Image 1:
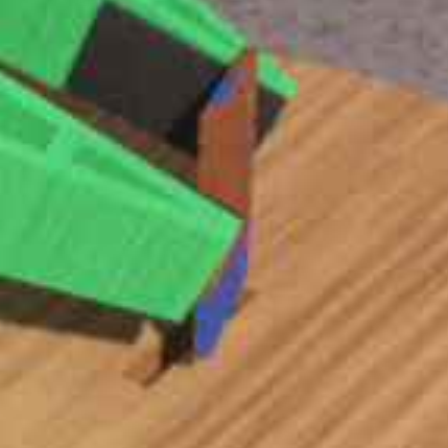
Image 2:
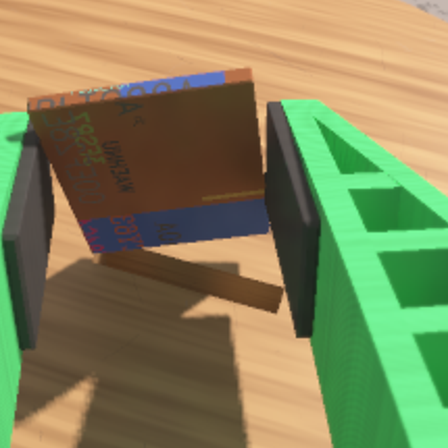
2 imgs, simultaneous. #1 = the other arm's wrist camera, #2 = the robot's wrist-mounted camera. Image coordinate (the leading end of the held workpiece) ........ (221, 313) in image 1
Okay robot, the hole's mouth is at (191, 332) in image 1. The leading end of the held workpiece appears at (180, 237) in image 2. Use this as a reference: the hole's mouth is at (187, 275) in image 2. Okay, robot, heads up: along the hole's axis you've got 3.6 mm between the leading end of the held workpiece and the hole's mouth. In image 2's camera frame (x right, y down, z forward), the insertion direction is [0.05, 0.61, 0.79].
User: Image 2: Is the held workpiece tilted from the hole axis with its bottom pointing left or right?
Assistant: Right
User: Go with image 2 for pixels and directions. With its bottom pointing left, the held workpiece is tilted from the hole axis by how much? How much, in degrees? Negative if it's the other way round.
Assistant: -7.4
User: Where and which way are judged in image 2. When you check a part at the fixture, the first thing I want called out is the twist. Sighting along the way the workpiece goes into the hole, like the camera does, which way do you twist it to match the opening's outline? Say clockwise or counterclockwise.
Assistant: clockwise
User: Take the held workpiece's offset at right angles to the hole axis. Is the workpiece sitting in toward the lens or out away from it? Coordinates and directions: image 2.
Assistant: out
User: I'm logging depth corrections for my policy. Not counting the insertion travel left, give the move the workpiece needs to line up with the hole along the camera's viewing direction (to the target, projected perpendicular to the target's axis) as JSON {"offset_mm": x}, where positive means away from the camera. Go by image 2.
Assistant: {"offset_mm": -3.7}
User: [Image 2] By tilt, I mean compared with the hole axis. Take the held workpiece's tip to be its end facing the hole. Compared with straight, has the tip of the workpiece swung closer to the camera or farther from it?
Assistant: farther
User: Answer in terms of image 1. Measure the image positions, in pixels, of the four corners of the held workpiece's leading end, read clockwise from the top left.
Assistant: (232, 271), (247, 273), (209, 360), (193, 358)
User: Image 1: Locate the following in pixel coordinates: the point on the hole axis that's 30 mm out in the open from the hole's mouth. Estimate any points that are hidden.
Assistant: (211, 136)
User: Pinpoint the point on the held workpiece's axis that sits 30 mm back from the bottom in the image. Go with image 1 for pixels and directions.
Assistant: (230, 94)
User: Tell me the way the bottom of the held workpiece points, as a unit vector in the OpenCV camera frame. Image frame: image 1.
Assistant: [0.04, 0.81, 0.59]
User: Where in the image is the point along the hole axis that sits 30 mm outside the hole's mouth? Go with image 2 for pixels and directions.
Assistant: (186, 124)
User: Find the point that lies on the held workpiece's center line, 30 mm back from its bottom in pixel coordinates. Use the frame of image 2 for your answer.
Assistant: (141, 100)
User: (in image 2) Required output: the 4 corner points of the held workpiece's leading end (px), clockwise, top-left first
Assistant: (92, 241), (268, 220), (270, 234), (92, 254)
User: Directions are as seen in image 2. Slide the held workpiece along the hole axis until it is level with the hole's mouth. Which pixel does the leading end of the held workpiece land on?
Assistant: (180, 252)
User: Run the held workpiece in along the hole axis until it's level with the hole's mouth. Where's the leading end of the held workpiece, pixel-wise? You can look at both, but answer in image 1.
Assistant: (219, 334)
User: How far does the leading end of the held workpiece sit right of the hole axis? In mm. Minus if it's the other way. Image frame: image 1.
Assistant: 3.8
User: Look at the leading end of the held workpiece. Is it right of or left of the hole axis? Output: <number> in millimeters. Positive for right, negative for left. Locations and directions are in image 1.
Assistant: 3.8
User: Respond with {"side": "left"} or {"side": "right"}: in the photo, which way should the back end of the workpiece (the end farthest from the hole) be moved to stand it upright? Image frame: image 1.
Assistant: {"side": "right"}
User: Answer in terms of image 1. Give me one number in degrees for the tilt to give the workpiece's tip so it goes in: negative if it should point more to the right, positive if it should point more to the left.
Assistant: +3.9°
